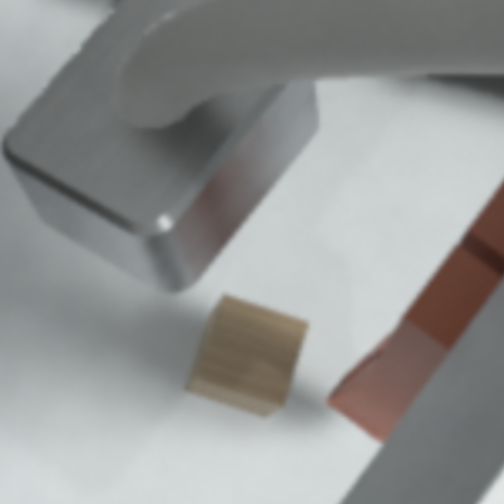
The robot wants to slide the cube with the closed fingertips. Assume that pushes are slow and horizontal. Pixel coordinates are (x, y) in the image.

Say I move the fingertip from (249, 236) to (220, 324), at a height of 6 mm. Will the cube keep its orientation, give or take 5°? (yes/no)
no
